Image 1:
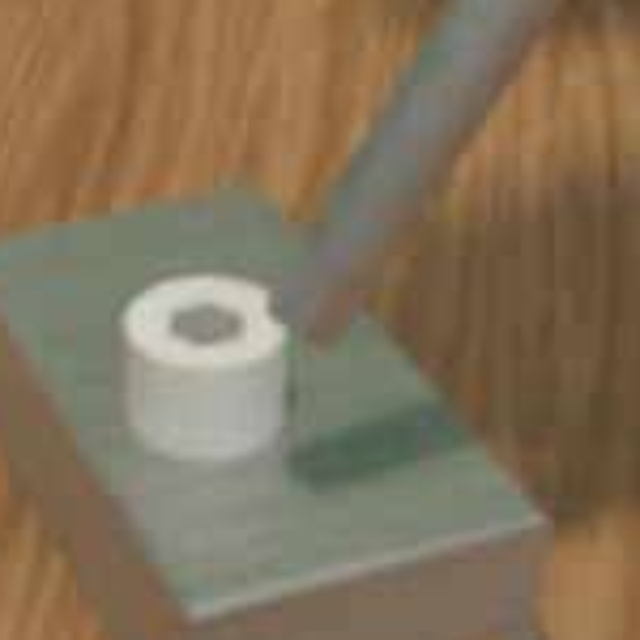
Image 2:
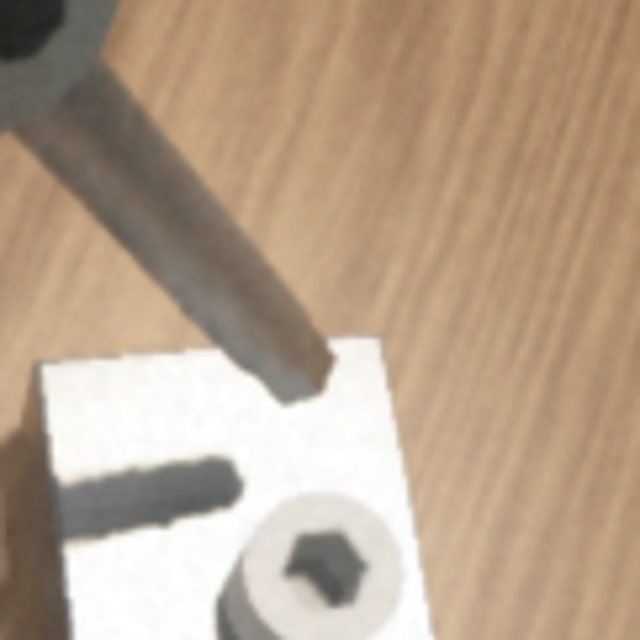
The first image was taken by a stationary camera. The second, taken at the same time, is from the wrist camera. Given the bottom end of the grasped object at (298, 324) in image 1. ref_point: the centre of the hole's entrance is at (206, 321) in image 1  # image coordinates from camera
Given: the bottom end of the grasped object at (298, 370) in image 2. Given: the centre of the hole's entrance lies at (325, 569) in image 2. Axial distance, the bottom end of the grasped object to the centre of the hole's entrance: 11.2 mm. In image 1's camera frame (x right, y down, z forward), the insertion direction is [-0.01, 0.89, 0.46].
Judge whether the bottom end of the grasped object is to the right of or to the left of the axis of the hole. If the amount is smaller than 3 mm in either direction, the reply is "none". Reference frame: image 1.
Right

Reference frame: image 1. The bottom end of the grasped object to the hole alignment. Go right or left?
Left

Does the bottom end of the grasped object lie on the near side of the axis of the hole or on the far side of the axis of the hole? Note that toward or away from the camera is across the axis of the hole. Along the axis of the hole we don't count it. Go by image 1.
Near side

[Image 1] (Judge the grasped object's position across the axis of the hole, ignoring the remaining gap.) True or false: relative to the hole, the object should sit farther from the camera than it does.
True

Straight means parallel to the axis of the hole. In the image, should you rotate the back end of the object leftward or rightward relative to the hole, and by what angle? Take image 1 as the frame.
Leftward, 29°

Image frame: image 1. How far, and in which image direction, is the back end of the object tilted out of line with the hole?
29° to the right

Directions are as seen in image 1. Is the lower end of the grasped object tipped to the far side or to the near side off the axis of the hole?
Near side

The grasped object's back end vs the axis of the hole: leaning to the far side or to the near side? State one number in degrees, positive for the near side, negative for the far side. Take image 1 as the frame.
-7

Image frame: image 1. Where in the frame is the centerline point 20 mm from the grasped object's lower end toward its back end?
(394, 175)

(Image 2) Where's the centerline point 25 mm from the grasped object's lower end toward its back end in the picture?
(219, 278)

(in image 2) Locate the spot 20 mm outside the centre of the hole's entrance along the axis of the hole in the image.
(368, 519)

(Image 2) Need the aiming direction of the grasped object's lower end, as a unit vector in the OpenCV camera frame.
[0.49, 0.27, 0.83]

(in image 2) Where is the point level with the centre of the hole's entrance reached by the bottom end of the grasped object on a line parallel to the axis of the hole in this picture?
(278, 405)

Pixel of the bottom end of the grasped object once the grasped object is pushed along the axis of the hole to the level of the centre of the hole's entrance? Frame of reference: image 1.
(296, 409)

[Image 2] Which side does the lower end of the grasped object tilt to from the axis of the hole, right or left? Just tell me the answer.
Right
